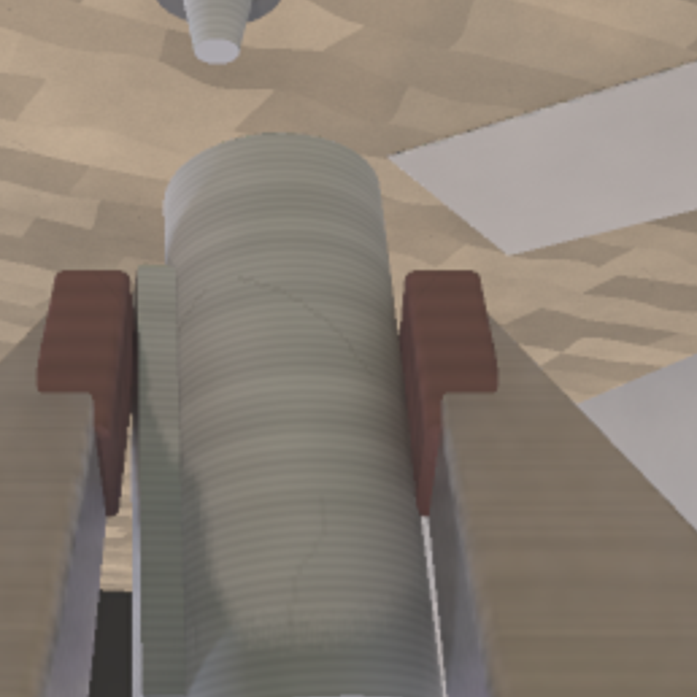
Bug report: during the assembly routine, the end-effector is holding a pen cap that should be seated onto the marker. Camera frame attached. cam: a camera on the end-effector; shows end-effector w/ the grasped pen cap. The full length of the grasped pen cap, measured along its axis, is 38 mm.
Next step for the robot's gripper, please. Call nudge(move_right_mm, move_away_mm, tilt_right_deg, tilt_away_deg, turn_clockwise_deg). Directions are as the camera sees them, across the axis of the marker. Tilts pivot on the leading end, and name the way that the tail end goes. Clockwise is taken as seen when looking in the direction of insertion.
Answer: nudge(-4.2, -0.8, -3, 9, 0)

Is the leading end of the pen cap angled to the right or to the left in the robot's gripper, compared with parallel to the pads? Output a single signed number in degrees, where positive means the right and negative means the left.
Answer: -3
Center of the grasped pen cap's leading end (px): [272, 198]
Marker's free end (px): [216, 51]
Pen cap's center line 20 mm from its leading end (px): [290, 446]
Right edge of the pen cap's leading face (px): [379, 194]
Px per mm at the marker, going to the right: 13.1
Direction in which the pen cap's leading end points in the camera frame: [-0.06, -0.88, 0.48]
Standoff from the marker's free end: 12.0 mm
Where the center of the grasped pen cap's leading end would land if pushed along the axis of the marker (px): [271, 57]
